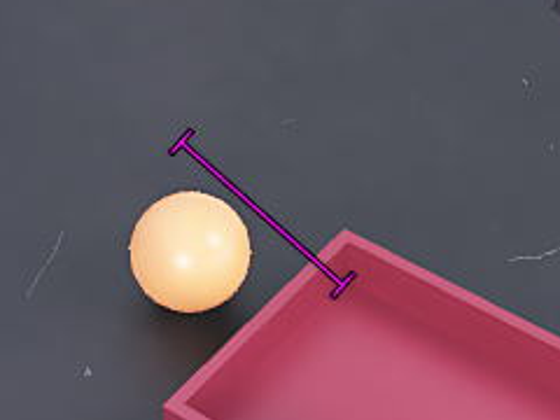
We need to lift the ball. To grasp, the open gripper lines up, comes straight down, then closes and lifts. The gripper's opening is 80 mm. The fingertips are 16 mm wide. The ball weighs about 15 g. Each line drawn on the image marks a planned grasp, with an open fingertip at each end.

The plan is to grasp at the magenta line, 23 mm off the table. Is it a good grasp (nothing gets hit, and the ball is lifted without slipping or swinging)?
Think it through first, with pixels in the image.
Open fingertips: (181, 142) and (342, 285)
Way in: clear.
The fingers overlap it by 2 mm from their tips.
They only catch its edge, so the first finger pushes it aside.
Answer: No.
